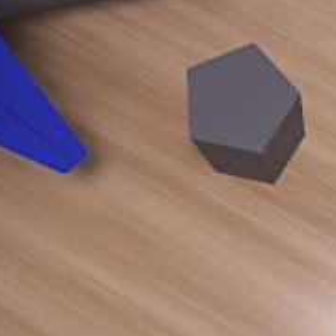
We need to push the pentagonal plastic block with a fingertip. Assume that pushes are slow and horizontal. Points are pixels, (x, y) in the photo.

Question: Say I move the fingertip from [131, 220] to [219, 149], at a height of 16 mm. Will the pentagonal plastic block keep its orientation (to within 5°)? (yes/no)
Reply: yes
